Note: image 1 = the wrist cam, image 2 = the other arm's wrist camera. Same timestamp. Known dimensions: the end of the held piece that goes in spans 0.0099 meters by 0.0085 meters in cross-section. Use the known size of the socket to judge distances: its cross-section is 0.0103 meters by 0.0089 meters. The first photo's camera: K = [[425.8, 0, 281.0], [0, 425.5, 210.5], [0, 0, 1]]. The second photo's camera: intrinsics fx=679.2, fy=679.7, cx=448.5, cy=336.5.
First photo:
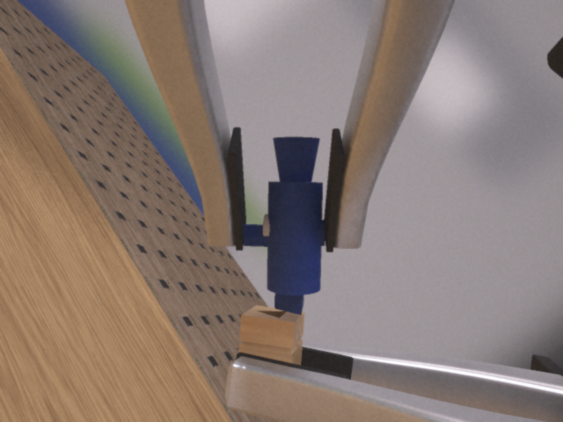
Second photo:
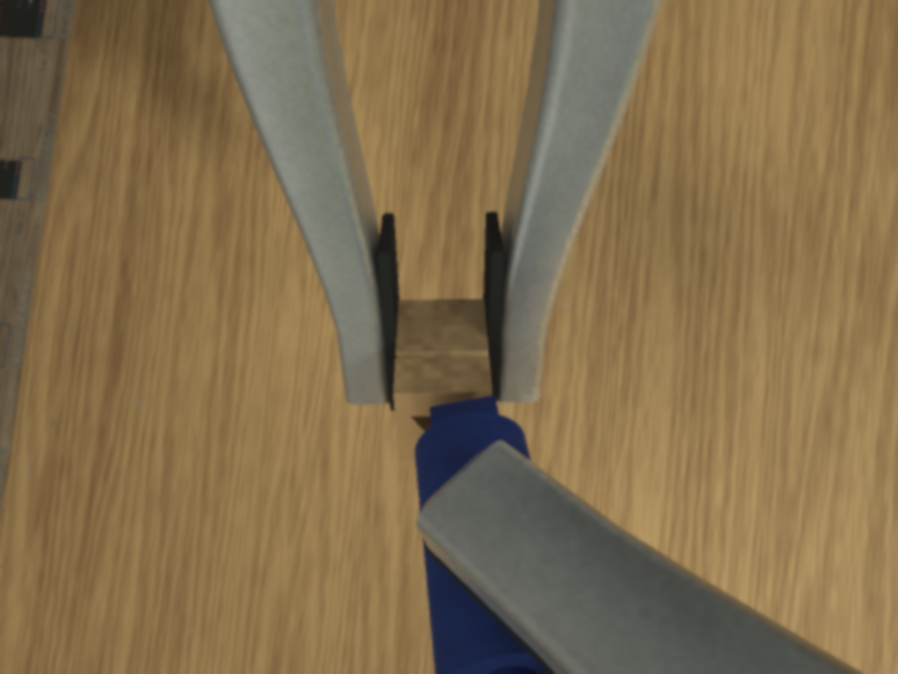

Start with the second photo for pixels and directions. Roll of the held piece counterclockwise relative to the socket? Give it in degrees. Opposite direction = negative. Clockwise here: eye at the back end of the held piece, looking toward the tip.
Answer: 8

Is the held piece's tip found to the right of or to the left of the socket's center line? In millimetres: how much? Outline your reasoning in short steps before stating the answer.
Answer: Tip at (464, 412), socket at (443, 428)
Gap along the axis ≈ 2.5 mm
Pushed straight in, it lands at (463, 399)
Its miss has a component of 21.3 px right
Scale that way ≈ 6.4 px/mm
Offset = 21.3 / 6.4 = 3.3 mm
Answer: 3.3 mm right

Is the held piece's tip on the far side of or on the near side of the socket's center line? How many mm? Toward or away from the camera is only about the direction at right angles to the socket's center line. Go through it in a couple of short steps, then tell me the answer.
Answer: The second photo: tip at (464, 412), socket at (443, 428)
The first photo: tip at (293, 309), socket at (274, 313)
Let g be the gap along the axis, d the offset away from the second photo's camera, and s the offset to the right in the second photo
s ≈ 3.3 mm
In the second photo it looks -2.4 mm out along the axis: 0.76 g + 0.65 d - 0.01 s = -2.4
In the first photo it looks 5.6 mm across the axis (right is positive): -0.97 d - 0.23 s = 5.6
Solving: g = 2.5 mm, d = -6.6 mm
Answer: 6.6 mm to the near side

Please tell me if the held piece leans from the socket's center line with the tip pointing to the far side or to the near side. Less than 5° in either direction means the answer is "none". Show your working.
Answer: Tip at (464, 412)
30 mm back along its center line: (496, 606)
If it were straight, that would be at (473, 603)
The difference has a component of 5.1 px to the far side
At about 4.09 px/mm, that's 5.1 / 4.09 = 1.2 mm
Its back end leans asin(1.2 / 30) = 2° that way, so its tip points to the near side
Answer: none
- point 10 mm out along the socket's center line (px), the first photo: (276, 281)
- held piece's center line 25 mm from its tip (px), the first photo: (294, 227)
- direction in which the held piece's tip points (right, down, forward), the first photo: [-0.02, 1.00, 0.07]
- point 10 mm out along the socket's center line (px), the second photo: (444, 480)
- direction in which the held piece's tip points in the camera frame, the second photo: [-0.11, -0.69, 0.71]
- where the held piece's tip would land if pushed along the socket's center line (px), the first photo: (292, 318)
